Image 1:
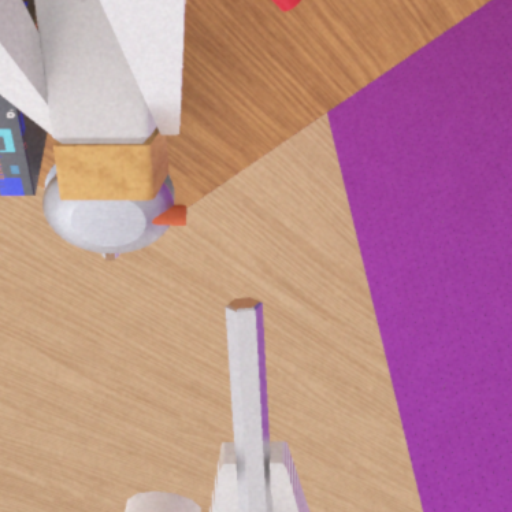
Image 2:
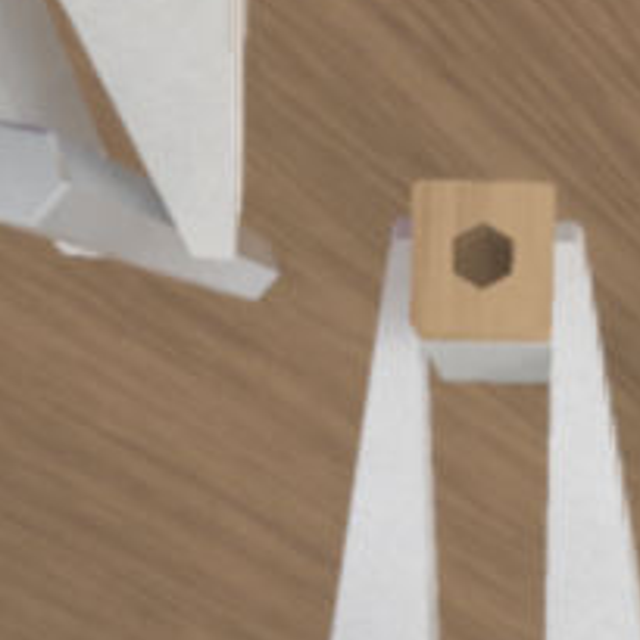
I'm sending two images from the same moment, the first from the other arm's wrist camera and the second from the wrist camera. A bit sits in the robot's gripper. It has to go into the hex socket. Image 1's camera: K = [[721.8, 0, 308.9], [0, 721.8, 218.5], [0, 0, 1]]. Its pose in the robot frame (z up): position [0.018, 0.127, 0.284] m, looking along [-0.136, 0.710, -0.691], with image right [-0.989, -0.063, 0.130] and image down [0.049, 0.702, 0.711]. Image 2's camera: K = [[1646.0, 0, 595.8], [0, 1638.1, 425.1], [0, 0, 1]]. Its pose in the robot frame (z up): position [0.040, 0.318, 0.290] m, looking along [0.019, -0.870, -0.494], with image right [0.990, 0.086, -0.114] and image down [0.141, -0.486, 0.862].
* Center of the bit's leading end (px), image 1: (243, 303)
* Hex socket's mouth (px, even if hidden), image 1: (117, 184)
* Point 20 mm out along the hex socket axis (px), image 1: (129, 310)
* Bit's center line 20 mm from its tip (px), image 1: (251, 425)
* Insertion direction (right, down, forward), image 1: [0.00, -0.93, -0.36]
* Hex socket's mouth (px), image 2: (482, 255)
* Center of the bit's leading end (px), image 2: (245, 267)
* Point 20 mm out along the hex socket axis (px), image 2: (472, 207)
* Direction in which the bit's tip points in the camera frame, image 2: [0.00, -0.01, 1.00]
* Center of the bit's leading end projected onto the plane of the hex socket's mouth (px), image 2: (280, 301)
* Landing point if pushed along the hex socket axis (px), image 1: (240, 194)
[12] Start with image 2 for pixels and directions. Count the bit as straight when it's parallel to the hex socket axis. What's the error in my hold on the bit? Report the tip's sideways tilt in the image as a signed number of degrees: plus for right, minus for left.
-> 2°
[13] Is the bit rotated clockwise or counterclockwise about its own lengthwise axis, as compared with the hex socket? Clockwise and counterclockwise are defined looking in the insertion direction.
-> Counterclockwise
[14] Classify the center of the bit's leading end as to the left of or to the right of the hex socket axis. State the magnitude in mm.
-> Left, 17.7 mm
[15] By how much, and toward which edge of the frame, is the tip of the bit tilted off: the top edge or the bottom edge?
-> 5° toward the top edge
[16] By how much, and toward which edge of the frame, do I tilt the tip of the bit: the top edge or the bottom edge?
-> 5° toward the bottom edge
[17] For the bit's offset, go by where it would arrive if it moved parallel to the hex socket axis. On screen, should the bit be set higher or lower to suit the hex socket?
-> higher
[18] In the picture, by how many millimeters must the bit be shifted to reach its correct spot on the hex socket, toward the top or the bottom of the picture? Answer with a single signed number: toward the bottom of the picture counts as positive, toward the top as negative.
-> -4.1 mm
